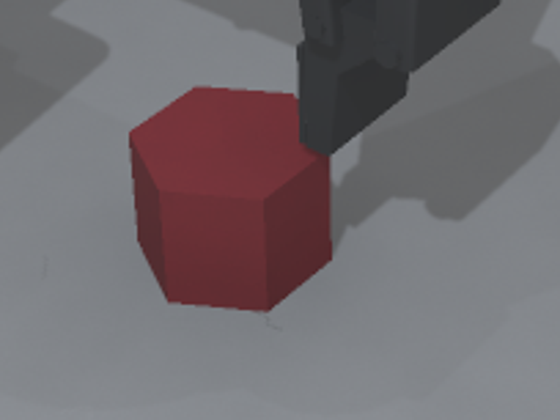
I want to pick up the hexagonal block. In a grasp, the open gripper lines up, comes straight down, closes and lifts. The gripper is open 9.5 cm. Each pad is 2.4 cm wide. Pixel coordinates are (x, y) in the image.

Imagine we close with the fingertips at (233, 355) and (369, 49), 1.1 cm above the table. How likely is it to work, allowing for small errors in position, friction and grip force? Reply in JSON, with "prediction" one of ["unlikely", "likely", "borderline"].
{"prediction": "likely"}
